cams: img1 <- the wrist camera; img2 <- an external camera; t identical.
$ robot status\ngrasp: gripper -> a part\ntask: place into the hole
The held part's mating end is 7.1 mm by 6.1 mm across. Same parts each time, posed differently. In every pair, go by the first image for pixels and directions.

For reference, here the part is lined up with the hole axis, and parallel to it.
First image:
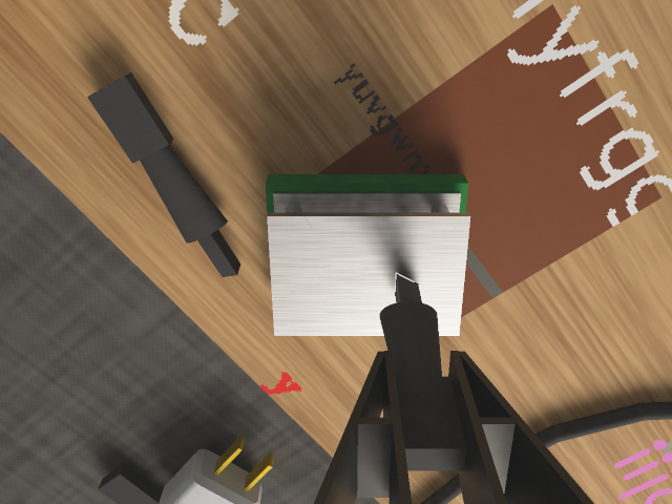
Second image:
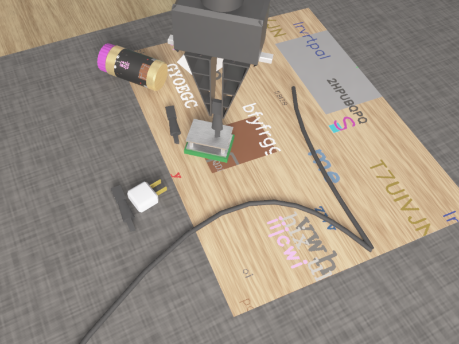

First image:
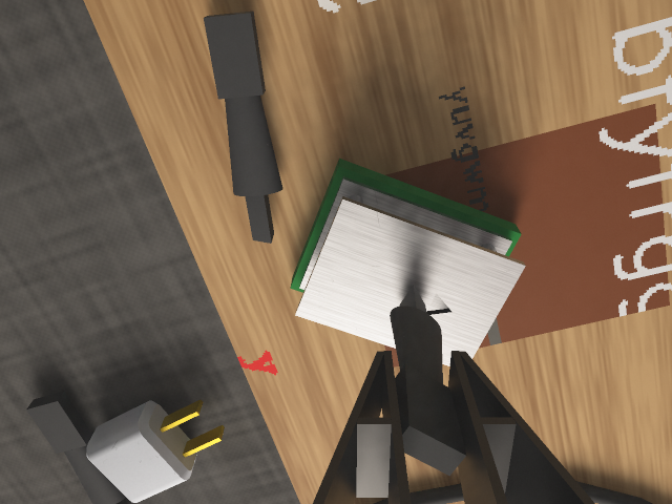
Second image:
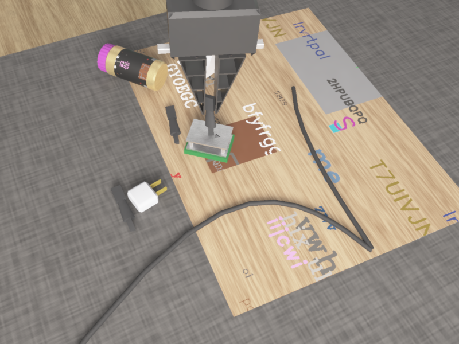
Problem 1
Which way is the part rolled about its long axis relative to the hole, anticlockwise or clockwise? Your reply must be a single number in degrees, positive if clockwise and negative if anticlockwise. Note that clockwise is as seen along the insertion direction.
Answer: 8.9
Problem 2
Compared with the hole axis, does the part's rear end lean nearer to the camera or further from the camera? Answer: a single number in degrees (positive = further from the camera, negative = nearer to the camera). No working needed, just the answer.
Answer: -4.8
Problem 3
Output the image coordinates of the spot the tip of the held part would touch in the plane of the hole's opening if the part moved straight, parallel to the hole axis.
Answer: (412, 296)

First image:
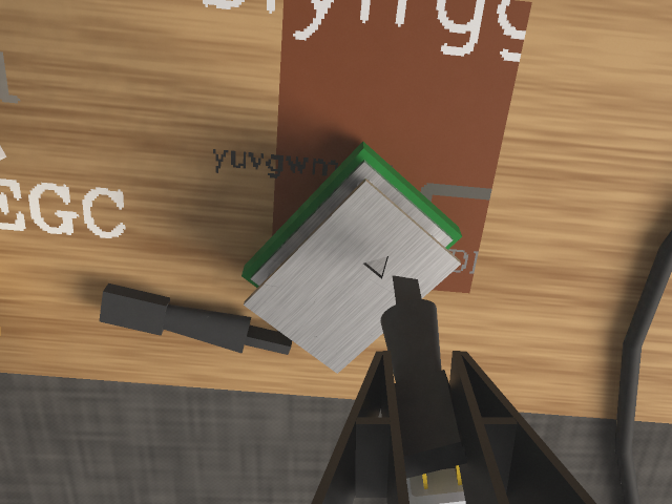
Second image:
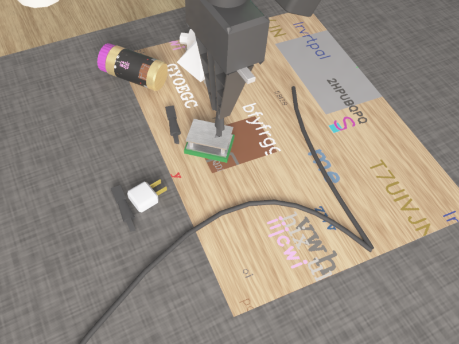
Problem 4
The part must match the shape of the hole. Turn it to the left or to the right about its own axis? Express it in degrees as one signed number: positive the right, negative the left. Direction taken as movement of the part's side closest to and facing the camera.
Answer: -27.9
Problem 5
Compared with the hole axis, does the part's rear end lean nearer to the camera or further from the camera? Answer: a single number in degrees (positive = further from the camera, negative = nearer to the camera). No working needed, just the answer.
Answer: 0.5
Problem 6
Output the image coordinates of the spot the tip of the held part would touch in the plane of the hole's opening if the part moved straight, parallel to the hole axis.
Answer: (400, 267)

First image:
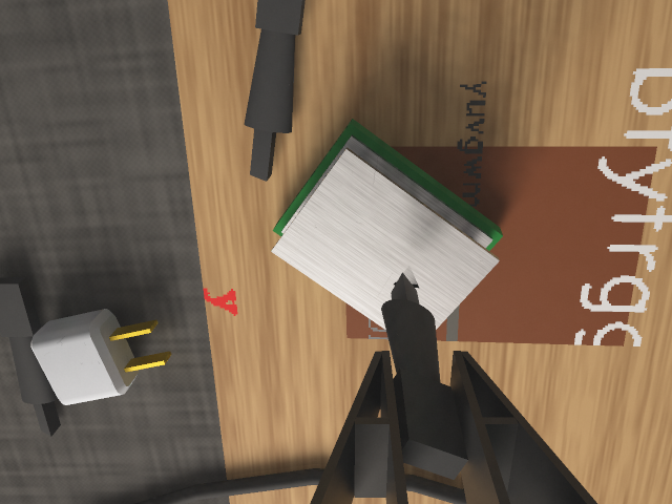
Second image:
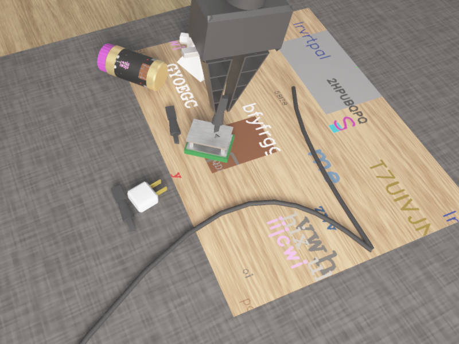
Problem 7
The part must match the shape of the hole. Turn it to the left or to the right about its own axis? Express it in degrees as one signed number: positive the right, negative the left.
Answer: 10.9
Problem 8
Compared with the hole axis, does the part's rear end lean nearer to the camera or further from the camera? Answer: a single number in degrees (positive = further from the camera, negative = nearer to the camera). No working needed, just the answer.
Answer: 4.0
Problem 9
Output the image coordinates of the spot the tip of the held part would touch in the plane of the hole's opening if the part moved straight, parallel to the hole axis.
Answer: (403, 272)
